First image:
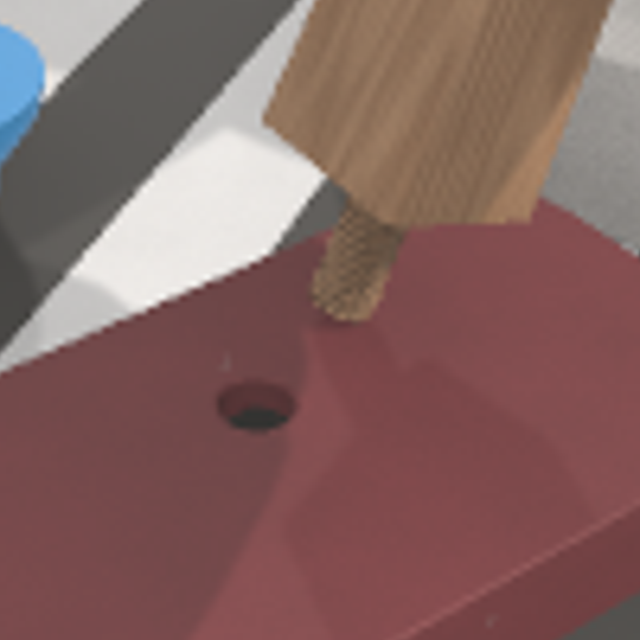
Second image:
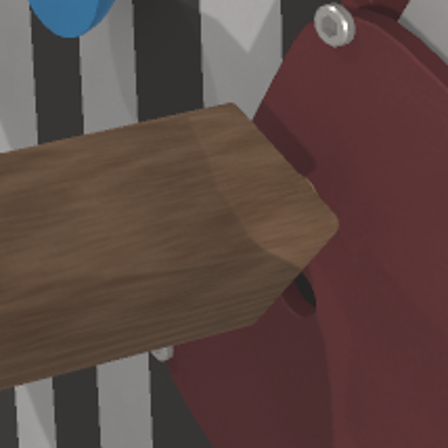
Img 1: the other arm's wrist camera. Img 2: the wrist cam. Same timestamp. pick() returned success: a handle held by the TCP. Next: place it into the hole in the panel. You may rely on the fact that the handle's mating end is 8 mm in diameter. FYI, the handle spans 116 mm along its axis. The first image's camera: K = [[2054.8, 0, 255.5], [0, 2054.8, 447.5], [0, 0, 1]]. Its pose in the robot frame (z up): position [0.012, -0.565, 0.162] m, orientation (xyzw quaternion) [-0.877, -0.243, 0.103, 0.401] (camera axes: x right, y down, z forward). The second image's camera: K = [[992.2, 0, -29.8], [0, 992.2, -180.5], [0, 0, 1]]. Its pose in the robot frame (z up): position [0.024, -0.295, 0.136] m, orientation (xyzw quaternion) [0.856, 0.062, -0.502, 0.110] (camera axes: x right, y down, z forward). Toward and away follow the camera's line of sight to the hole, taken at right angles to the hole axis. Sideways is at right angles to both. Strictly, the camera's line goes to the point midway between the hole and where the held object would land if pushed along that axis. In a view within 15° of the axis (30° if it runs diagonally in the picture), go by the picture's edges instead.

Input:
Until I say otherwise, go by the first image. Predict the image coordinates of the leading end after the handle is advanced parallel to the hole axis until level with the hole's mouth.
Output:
[339, 314]

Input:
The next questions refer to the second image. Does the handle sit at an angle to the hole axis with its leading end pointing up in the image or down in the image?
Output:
down

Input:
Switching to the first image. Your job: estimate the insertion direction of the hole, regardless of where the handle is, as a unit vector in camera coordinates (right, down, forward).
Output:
[-0.01, 0.75, 0.66]

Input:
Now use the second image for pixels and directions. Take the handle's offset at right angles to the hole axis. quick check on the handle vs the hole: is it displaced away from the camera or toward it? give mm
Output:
toward the camera, 14 mm

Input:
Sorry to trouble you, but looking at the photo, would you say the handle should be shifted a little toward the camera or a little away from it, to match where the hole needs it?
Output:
away

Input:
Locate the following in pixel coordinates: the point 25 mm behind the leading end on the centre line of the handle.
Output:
[212, 217]

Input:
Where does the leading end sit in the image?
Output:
[297, 197]

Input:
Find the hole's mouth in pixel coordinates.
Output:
[294, 291]

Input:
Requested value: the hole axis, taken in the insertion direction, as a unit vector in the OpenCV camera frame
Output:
[0.87, -0.13, 0.47]

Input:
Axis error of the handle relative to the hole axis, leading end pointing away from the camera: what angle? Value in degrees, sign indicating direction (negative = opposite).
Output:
21

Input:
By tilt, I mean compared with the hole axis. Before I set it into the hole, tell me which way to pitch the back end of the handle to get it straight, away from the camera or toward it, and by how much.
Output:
Away from the camera by 21°

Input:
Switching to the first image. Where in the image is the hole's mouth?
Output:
[256, 403]

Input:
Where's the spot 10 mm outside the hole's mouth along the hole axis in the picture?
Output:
[257, 331]

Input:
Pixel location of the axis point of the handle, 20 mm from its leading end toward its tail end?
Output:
[403, 151]

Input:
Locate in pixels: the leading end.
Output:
[340, 304]

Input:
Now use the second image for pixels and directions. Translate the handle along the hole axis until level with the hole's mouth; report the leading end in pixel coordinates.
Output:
[303, 194]

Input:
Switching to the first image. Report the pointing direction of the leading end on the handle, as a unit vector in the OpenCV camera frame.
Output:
[-0.33, 0.81, 0.48]

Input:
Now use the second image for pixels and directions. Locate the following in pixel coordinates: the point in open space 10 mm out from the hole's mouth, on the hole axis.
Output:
[251, 312]

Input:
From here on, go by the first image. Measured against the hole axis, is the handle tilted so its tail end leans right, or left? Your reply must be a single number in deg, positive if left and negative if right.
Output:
-18
